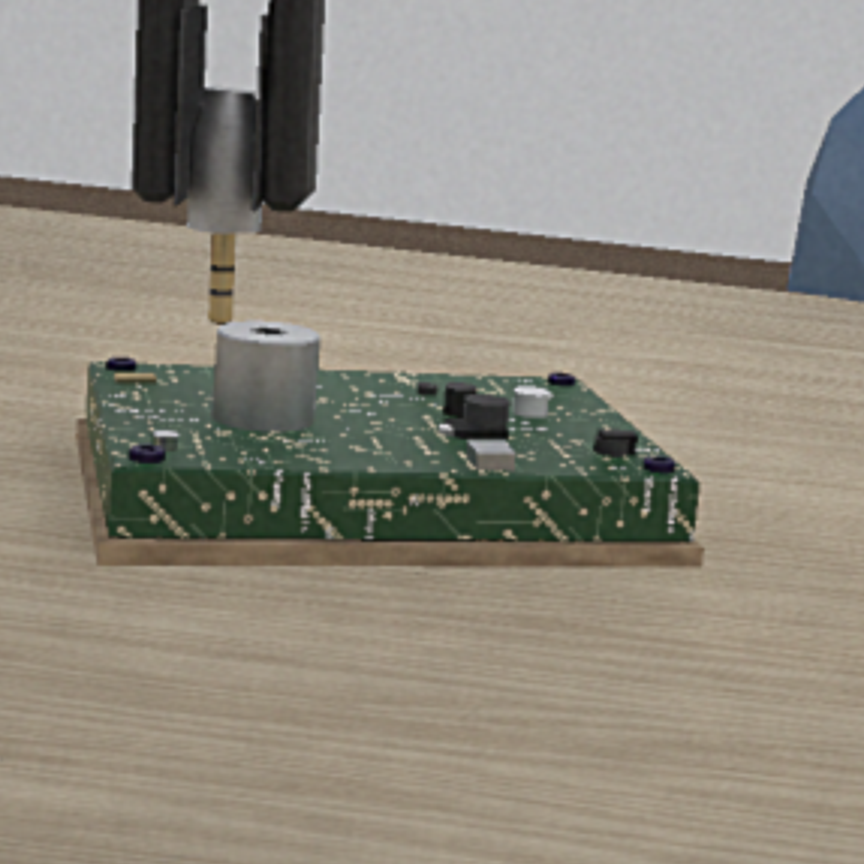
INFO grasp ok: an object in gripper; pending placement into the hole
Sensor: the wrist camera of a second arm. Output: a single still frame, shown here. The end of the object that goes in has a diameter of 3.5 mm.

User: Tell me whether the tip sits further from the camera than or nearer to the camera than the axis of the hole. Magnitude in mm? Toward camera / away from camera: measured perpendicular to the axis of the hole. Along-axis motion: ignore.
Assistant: Can't tell exactly from this view: somewhere between 49.0 mm nearer and 38.0 mm nearer. A closer look or another angle would help.
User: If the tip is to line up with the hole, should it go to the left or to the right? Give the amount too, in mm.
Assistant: Right, 7.6 mm
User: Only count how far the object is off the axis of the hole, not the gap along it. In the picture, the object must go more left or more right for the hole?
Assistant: More right
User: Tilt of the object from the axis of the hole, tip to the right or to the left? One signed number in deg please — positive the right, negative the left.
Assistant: 1.5
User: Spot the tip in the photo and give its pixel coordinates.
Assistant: [220, 322]
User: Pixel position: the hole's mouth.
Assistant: [269, 331]
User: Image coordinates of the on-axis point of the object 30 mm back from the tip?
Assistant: [228, 117]
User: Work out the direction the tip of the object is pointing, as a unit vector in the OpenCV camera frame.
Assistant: [-0.08, 0.98, 0.19]
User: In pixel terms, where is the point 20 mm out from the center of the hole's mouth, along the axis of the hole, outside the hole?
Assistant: [277, 213]
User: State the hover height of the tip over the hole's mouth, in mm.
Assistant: 9.3 mm
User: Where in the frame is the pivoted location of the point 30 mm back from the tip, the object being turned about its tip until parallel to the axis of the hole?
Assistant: [234, 117]
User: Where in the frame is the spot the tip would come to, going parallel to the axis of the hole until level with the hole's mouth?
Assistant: [216, 384]
